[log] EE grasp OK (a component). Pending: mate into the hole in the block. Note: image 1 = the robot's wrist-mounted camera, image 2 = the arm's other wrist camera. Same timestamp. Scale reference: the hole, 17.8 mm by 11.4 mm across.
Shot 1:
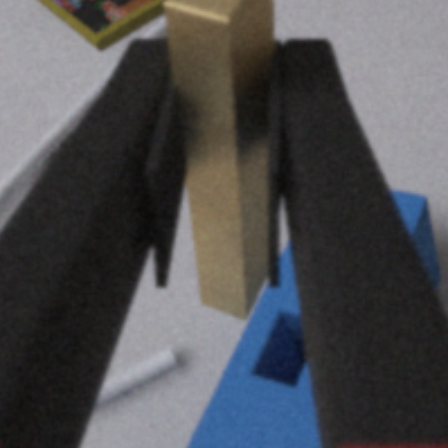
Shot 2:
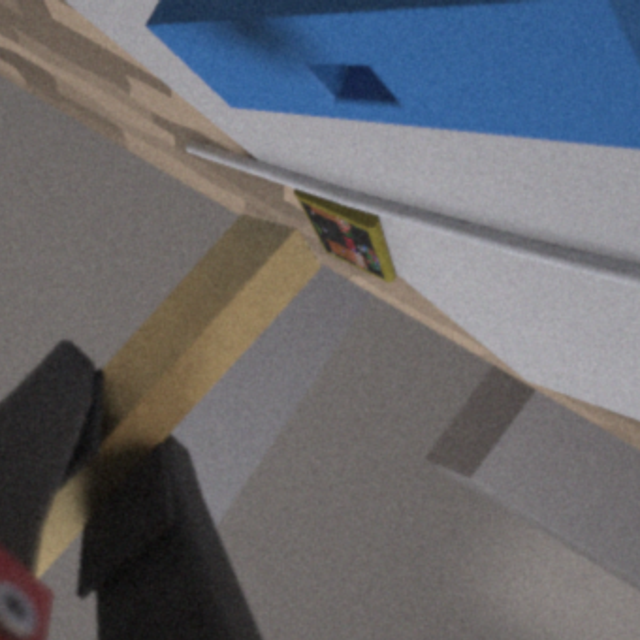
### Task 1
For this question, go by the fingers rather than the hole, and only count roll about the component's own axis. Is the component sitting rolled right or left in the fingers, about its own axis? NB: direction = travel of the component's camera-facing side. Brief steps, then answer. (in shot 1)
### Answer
Across its leading end, its midline runs from (218, 272) to (262, 288)
Square in the fingers, that would run from (216, 280) to (264, 280)
So it's rolled about 22° left
Answer: left
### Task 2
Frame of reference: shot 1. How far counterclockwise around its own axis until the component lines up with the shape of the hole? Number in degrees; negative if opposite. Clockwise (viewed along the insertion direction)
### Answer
-1
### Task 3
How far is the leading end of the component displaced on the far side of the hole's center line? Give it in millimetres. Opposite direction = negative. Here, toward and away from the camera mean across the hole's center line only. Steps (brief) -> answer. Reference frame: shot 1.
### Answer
Shot 1: leading end at (240, 280), hole at (287, 346)
Shot 2: leading end at (281, 238), hole at (349, 85)
Let g be the gap along the axis, d the offset away from shot 1's camera, and s the offset to the right in shot 1
s ≈ -4.8 mm
In shot 1 it looks 16.3 mm out along the axis: 0.57 g + 0.82 d + 0.02 s = 16.3
In shot 2 it looks 27.8 mm out along the axis: 0.93 g + 0.36 d + 0.02 s = 27.8
Solving: g = 30.4 mm, d = -1.2 mm
Answer: -1.2
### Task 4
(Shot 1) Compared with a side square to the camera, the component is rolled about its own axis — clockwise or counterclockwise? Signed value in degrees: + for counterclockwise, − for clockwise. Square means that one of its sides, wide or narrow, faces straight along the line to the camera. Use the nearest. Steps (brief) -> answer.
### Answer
Across its leading end, its midline runs from (218, 272) to (262, 288)
Square to the camera, that would run from (216, 282) to (264, 278)
So it's rolled about 28° clockwise
Answer: -28
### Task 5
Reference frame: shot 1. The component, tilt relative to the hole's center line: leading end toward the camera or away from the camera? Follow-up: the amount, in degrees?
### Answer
away, 9°
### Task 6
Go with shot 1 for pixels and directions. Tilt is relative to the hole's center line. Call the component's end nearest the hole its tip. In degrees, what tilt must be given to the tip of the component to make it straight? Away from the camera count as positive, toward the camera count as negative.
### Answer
-9°
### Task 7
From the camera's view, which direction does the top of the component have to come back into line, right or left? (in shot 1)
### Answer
Left
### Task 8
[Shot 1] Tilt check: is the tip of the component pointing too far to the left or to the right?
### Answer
left
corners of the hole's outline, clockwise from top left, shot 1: (281, 309), (322, 320), (295, 385), (251, 373)
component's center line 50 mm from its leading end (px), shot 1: (230, 129)
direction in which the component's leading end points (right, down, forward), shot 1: [0.00, 0.75, 0.67]
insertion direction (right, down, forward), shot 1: [0.21, 0.79, 0.58]
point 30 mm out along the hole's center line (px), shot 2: (261, 225)
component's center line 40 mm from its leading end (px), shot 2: (144, 390)
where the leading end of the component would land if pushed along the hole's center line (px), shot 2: (373, 94)
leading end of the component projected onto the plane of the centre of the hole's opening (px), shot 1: (270, 358)
